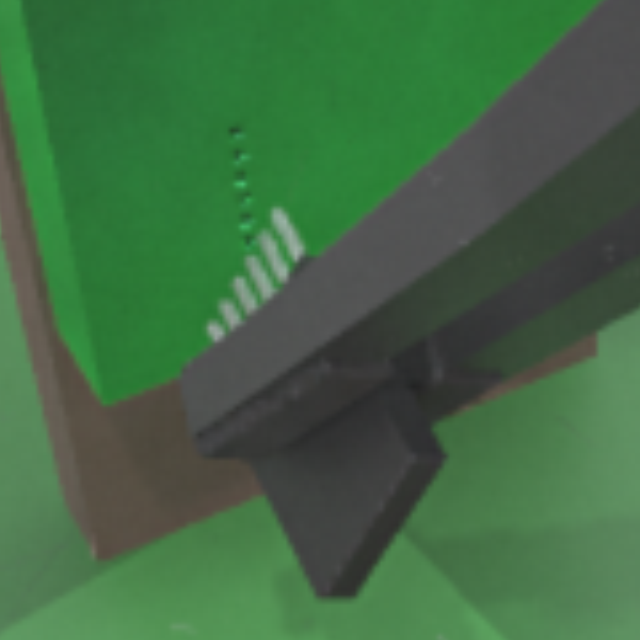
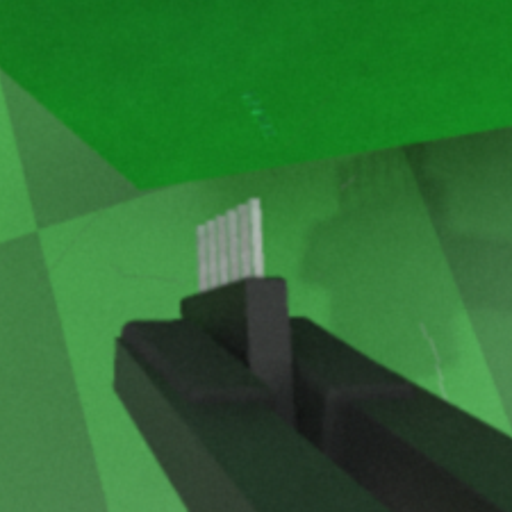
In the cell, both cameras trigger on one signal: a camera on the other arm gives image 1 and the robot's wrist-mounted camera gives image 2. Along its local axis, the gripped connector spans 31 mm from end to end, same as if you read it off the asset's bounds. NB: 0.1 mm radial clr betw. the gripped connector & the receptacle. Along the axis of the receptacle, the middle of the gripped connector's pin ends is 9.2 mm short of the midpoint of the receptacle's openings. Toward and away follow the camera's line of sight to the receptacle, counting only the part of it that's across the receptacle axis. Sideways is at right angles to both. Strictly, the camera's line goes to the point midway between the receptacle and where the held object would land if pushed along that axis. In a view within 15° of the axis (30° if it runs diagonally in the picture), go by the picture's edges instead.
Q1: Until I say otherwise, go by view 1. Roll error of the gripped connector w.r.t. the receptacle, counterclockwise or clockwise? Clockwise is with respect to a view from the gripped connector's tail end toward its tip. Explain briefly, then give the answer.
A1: Across its tip, its midline runs from [211, 328] to [278, 209]
Matched to the receptacle, that would run from [250, 324] to [237, 213]
So it's rolled about 31° clockwise
=> Clockwise

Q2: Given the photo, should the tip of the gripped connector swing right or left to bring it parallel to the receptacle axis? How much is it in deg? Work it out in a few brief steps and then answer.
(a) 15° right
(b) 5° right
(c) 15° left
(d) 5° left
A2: Tip at [244, 270]
30 mm back along its center line: [378, 525]
If it were straight, that would be at [407, 507]
The difference has a component of 33.3 px left
At about 12.87 px/mm, that's 33.3 / 12.87 = 2.6 mm
Its tail end leans asin(2.6 / 30) = 5° that way, so its tip points right
=> d

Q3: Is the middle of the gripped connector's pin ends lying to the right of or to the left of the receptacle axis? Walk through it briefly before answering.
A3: Tip at [244, 270], receptacle at [243, 188]
Gap along the axis ≈ 9.2 mm
Pushed straight in, it lands at [199, 205]
Its miss has a component of 45.5 px left
Scale that way ≈ 11.45 px/mm
Offset = 45.5 / 11.45 = 4.0 mm
=> Left
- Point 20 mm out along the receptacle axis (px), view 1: [345, 332]
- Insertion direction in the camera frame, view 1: [-0.46, -0.68, 0.57]
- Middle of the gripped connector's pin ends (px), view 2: [225, 213]
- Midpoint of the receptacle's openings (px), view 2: [259, 114]
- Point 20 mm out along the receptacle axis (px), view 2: [289, 319]
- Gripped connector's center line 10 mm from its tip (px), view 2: [230, 317]
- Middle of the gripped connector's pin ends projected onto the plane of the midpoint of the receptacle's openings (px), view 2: [213, 124]

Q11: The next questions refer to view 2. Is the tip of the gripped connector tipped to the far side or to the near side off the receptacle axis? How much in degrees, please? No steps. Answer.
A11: 2° to the near side

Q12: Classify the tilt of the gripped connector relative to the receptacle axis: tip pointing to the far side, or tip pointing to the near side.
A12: Near side
